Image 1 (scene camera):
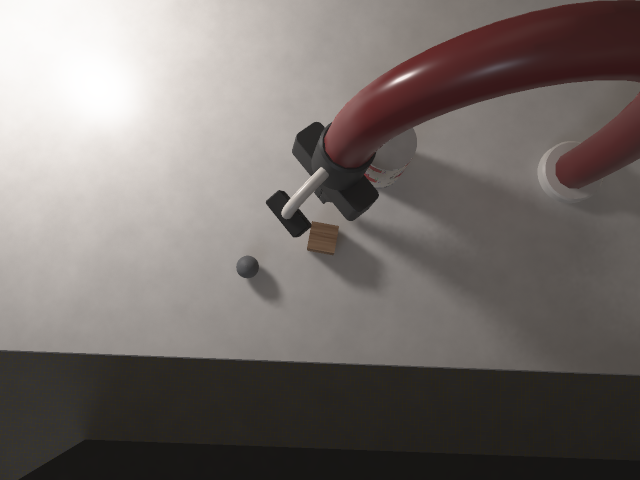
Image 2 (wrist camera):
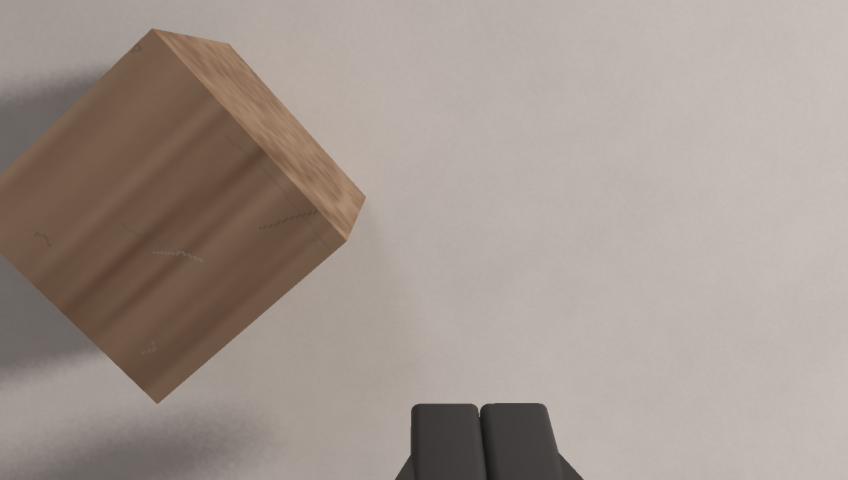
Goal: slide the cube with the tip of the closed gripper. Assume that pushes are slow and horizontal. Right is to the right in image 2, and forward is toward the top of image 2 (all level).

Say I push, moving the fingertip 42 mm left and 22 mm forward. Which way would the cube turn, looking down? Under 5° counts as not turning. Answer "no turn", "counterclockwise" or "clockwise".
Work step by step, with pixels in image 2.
The push goes from (478, 427) to (215, 299).
In image 2, it goes mostly left.
The center of mass is at (197, 204). Projected to the push's height, it's at (172, 218).
The push's line passes below the center of mass.
Pushing left, below the center of mass, turns it clockwise.
Answer: clockwise
